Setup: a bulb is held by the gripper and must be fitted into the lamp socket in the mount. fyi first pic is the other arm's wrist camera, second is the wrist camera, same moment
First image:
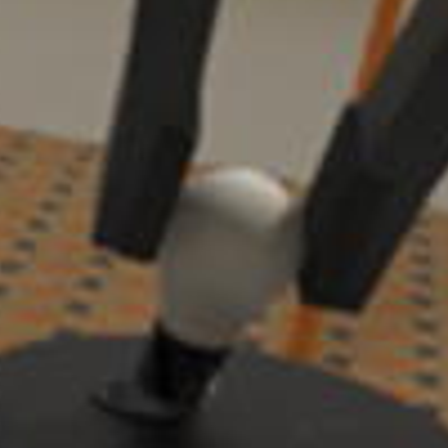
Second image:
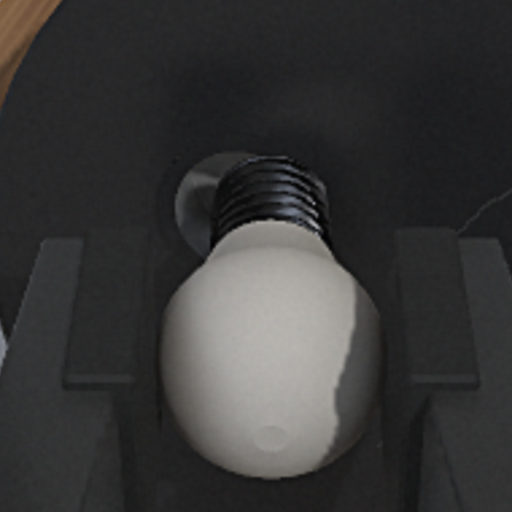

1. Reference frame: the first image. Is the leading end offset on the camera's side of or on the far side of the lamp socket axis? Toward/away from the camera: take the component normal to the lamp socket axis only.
far side
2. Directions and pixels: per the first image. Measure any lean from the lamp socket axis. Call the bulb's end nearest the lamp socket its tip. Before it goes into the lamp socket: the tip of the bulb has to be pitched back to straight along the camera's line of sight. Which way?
Toward the lens
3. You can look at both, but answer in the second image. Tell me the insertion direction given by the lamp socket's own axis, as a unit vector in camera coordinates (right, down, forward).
[0.10, -0.39, 0.92]
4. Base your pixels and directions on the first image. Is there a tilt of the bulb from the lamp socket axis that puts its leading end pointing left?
yes
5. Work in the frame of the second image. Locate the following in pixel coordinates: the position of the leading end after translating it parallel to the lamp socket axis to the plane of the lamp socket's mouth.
[272, 196]
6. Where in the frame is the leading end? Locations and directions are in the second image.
[271, 201]
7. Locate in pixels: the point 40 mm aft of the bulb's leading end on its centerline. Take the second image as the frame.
[271, 431]
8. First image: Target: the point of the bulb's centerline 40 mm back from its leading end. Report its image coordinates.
[251, 188]
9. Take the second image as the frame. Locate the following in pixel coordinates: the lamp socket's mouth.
[236, 211]
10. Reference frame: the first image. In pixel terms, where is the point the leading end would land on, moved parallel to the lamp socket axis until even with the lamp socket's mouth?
[169, 397]
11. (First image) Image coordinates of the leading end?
[171, 387]
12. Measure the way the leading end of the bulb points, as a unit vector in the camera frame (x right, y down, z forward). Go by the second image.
[0.00, -0.61, 0.79]
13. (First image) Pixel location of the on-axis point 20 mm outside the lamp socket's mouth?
[169, 286]
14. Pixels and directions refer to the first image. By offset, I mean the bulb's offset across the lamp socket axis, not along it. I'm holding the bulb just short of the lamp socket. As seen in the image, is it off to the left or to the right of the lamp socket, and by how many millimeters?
To the right, 4.1 mm
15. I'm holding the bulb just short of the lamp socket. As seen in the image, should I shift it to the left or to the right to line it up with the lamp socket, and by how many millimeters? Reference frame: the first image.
To the left, 4.1 mm
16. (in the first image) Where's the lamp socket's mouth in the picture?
[145, 397]
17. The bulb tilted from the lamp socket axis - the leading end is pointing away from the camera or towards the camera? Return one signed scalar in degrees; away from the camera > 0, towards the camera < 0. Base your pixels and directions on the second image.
-13
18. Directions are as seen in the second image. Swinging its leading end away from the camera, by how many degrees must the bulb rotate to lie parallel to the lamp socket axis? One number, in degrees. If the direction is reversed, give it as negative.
13
